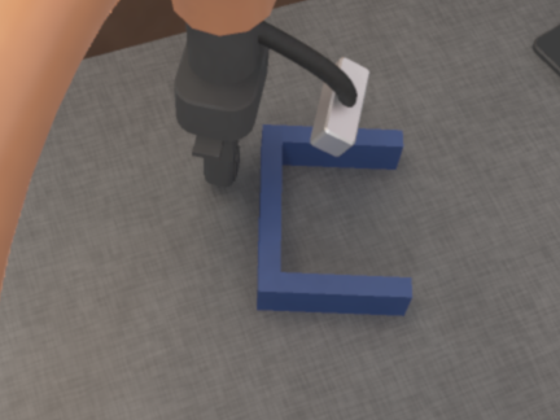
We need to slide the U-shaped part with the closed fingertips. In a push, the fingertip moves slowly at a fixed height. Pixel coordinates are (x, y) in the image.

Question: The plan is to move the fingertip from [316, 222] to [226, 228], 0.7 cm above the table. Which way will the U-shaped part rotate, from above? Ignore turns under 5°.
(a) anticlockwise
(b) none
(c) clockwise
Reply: b
